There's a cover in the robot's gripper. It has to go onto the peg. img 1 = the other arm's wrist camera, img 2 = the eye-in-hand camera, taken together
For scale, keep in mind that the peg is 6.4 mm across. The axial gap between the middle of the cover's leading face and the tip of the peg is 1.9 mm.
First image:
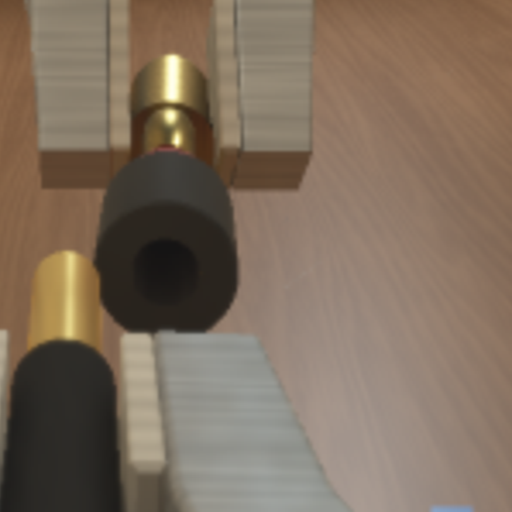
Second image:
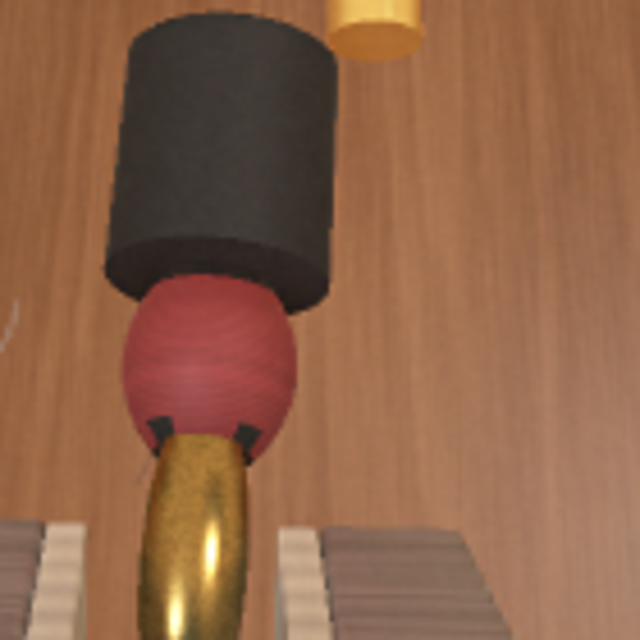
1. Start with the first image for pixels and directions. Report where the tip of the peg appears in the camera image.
(66, 284)
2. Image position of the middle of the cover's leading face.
(165, 272)
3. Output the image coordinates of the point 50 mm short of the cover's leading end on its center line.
(169, 119)
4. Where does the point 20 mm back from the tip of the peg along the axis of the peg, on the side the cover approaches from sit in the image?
(68, 214)
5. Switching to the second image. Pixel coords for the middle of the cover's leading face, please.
(233, 60)
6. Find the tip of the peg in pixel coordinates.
(375, 41)
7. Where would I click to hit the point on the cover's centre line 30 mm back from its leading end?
(196, 530)
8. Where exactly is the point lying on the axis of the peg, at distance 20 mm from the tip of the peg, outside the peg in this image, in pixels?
(387, 337)
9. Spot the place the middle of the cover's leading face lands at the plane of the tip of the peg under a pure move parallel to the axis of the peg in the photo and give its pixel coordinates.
(233, 35)
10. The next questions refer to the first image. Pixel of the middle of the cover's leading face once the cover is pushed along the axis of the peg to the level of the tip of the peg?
(166, 279)
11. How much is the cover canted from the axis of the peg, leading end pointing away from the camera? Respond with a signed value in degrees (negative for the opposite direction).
1
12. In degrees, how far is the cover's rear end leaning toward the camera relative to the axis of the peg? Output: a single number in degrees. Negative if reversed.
1
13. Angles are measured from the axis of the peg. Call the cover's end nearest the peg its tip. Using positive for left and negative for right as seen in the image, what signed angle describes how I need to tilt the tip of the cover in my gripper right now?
-4°
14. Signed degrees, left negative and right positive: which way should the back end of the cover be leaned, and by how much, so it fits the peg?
-4°
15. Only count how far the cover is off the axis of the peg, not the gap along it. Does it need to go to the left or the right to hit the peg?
left
